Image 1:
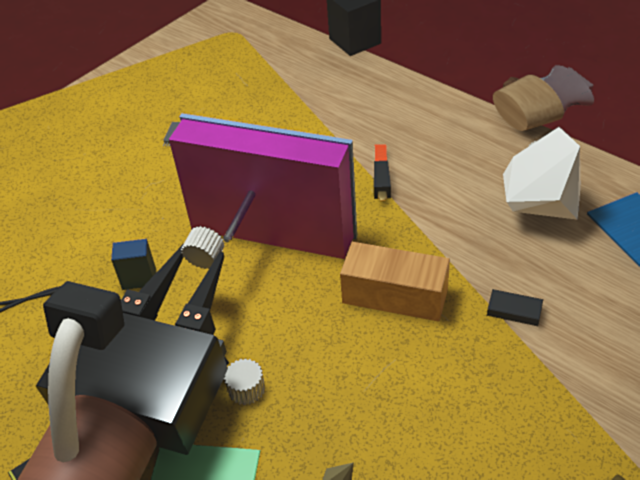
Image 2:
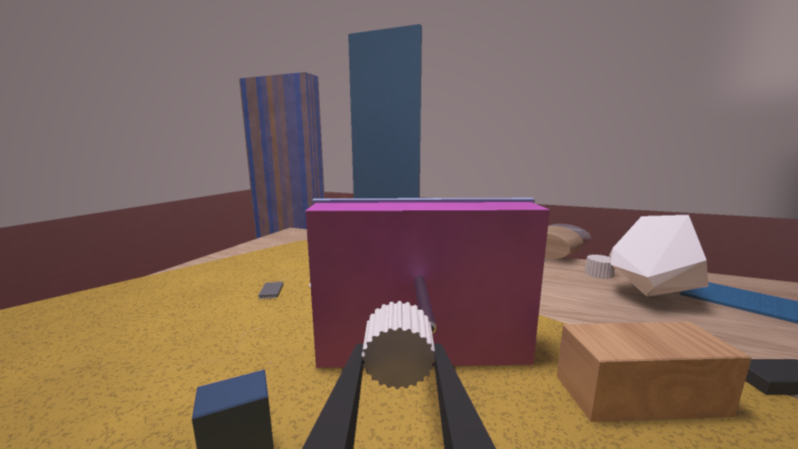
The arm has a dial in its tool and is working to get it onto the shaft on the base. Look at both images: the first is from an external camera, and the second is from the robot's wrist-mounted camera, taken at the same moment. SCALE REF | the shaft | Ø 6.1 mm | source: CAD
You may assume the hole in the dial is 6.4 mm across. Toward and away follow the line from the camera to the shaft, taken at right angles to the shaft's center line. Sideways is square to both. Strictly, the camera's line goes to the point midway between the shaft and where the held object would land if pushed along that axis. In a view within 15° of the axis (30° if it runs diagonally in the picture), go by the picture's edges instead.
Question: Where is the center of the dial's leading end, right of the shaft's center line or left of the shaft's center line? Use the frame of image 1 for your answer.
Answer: Left

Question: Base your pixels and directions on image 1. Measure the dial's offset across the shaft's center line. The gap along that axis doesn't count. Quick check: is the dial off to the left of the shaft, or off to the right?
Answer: It's off to the left.

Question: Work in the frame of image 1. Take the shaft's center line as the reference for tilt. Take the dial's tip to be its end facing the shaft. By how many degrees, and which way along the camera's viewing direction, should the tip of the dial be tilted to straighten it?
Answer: 4° away from the camera

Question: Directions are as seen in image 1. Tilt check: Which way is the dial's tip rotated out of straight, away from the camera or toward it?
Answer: The tip is rotated 4° toward the camera.
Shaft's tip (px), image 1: (226, 240)
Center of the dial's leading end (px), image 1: (207, 238)
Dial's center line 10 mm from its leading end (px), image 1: (202, 249)
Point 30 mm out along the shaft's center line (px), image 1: (209, 271)
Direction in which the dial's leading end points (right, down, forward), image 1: [0.32, -0.74, 0.59]
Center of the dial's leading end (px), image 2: (398, 329)
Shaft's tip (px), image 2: (429, 329)
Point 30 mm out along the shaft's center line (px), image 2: (439, 379)
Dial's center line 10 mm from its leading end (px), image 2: (398, 346)
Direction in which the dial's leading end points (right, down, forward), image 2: [0.00, -0.30, 0.95]
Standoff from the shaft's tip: 3.2 mm
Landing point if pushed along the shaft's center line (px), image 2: (398, 325)
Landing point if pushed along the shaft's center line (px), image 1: (209, 235)

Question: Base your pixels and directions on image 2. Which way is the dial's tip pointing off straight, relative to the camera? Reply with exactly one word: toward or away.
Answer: toward
